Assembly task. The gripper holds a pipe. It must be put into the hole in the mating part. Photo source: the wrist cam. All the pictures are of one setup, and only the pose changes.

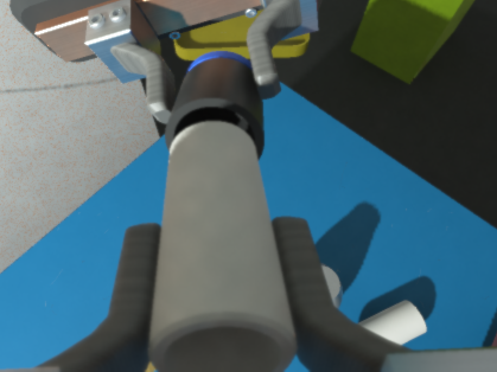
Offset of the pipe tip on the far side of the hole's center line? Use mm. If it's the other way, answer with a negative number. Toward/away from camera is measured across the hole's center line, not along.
-2

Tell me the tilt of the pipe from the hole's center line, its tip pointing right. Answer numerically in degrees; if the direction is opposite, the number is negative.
-8
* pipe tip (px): (212, 156)
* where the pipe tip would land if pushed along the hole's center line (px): (216, 135)

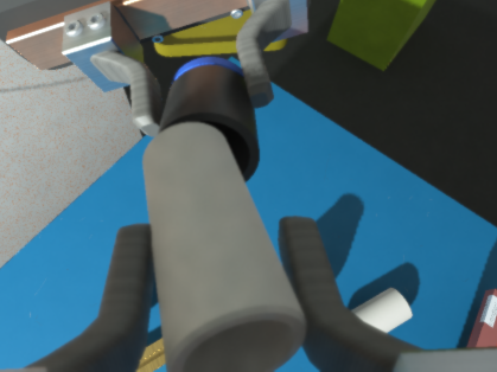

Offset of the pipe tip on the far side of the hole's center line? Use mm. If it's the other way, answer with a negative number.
-1

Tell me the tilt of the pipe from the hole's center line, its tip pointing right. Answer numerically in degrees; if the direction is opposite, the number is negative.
-16
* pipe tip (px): (186, 158)
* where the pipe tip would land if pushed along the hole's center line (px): (187, 150)
